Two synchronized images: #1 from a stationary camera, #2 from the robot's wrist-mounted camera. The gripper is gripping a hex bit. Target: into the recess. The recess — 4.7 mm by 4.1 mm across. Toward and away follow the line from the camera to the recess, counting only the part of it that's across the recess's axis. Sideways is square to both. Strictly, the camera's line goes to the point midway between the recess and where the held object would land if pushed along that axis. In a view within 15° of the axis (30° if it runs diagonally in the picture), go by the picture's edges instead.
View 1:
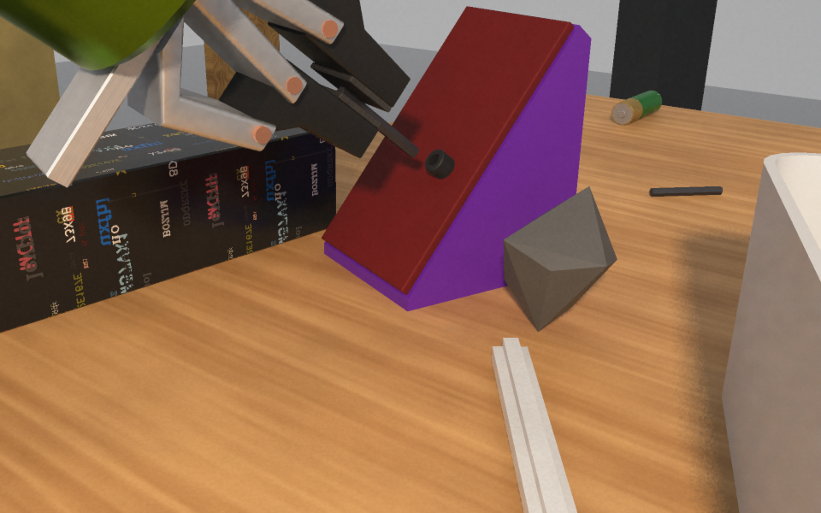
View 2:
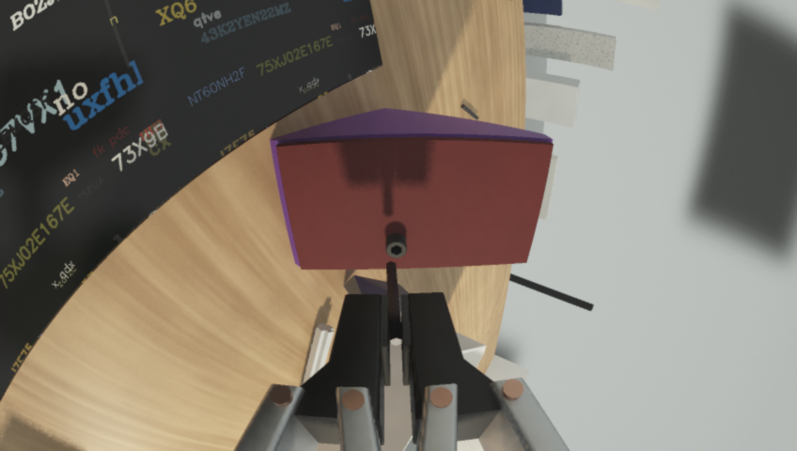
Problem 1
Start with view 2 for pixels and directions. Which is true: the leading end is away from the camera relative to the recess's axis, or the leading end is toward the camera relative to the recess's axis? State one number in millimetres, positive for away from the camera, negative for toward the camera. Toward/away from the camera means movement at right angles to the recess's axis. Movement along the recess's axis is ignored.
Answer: +0.6
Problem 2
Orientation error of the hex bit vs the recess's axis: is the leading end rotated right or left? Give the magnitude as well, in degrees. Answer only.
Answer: left, 2°
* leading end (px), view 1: (414, 153)
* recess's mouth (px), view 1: (433, 159)
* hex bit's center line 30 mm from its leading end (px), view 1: (349, 98)
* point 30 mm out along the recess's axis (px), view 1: (369, 109)
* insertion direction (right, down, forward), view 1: [0.65, 0.42, 0.63]
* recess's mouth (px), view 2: (396, 250)
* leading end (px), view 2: (391, 265)
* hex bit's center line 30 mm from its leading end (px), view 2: (395, 330)
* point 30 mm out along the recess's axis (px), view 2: (398, 309)
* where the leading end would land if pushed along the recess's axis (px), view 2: (390, 251)
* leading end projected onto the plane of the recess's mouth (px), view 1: (431, 165)
